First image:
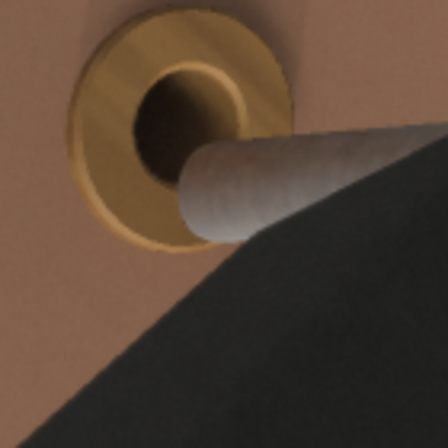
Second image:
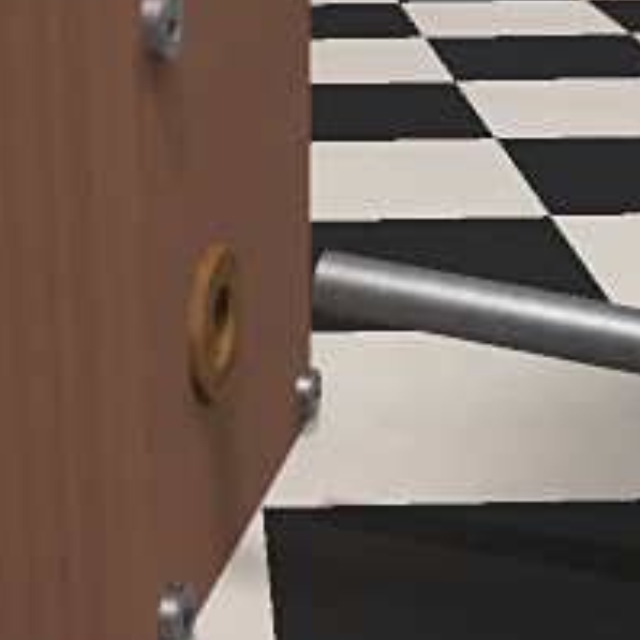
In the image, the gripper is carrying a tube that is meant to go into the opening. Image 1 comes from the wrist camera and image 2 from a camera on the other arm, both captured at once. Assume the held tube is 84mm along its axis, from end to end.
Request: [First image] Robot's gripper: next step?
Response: Swing the tube's rear end 6 deg towards the camera, pivoting on its tip. Shift the tube 4 mm up in the image and 4 mm away from the camera. Then slide it straight in.
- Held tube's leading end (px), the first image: (219, 191)
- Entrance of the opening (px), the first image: (190, 127)
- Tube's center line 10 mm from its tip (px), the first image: (321, 184)
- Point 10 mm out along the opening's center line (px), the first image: (270, 122)
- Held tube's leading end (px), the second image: (321, 280)
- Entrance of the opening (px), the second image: (222, 325)
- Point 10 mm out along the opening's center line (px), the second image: (319, 333)
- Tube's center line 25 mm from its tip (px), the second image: (573, 328)
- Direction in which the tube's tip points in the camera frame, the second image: [-0.94, -0.17, 0.30]
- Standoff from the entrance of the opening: 10 mm
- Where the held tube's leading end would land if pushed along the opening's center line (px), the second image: (222, 273)
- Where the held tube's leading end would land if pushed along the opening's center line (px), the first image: (138, 192)
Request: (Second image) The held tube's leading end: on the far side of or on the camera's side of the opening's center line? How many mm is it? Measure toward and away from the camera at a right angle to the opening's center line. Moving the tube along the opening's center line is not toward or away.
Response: Camera's side, 2 mm
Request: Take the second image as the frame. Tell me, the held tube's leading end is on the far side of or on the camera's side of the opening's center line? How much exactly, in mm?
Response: Camera's side, 2 mm
